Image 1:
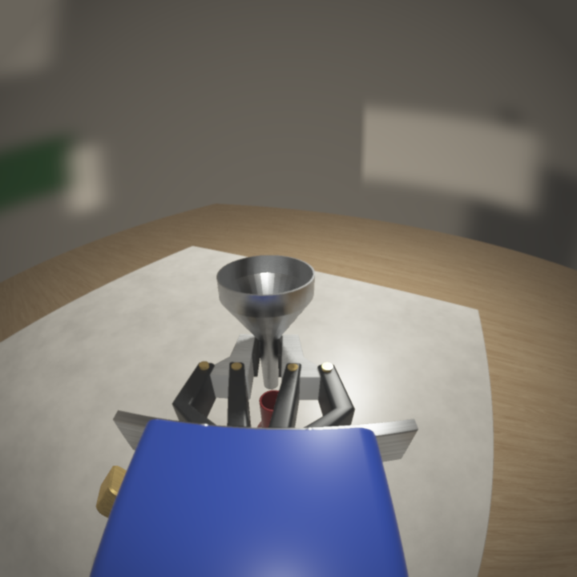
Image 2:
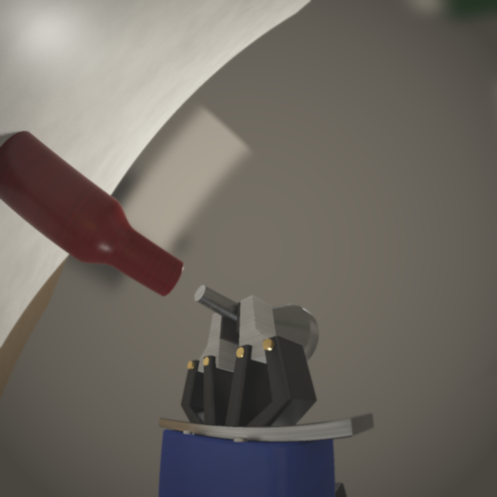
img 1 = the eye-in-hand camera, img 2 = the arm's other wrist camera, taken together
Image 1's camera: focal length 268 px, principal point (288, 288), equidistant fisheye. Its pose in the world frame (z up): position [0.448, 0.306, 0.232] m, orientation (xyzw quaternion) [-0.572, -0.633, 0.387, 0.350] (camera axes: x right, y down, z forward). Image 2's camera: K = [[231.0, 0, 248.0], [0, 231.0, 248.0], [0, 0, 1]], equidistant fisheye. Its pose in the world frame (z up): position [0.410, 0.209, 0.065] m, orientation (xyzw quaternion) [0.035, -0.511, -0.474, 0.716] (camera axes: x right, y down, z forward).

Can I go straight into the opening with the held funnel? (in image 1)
Yes. It's lined up and straight, so guide it straight in.

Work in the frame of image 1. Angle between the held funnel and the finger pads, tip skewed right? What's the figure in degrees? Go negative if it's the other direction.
0
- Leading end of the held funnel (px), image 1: (271, 384)
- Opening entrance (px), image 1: (273, 400)
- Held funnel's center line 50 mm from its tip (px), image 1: (267, 314)
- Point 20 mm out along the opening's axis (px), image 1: (272, 379)
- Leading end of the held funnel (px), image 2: (199, 292)
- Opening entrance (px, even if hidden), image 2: (172, 278)
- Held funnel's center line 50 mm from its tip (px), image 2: (267, 329)
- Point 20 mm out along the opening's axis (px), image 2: (206, 298)
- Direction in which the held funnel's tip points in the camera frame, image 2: [-0.70, -0.53, -0.48]
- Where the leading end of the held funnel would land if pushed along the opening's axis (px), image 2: (173, 277)
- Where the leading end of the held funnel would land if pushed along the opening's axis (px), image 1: (272, 399)
